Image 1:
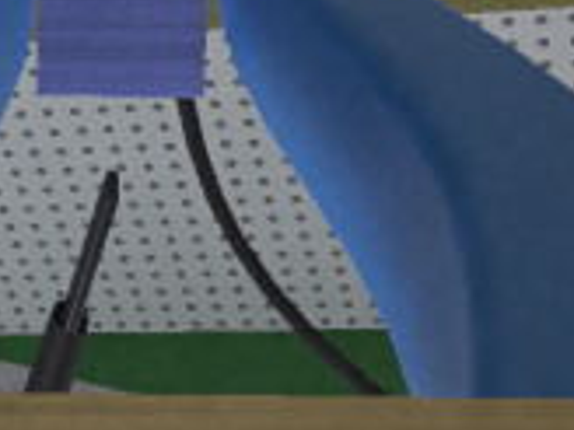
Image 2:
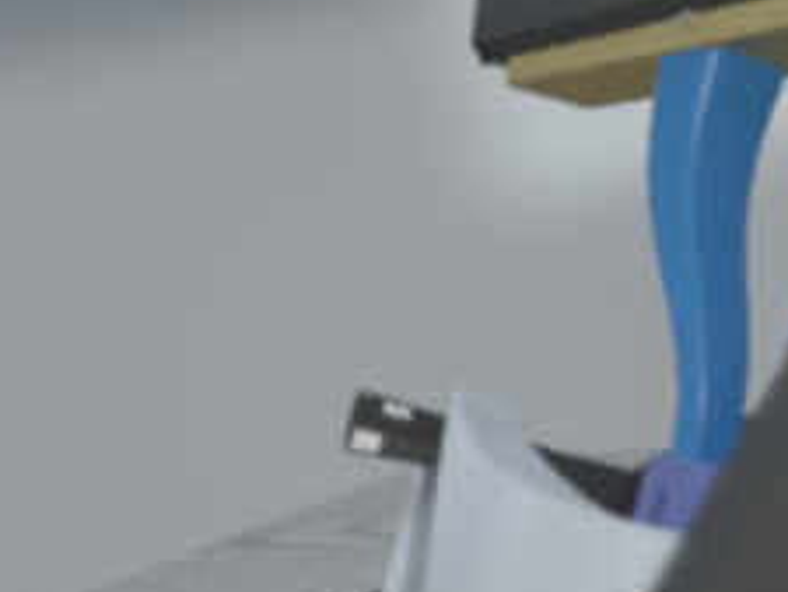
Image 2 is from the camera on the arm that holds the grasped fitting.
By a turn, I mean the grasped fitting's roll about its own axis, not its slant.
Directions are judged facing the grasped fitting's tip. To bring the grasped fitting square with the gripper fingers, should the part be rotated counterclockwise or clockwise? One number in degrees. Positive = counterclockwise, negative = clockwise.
21
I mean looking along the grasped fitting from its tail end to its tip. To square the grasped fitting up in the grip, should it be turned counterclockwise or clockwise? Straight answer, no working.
clockwise
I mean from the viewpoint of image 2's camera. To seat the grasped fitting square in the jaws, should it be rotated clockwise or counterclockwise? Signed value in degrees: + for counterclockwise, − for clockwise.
-21
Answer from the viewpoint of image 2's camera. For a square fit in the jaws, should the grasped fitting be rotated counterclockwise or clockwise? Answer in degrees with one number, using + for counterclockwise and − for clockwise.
-21
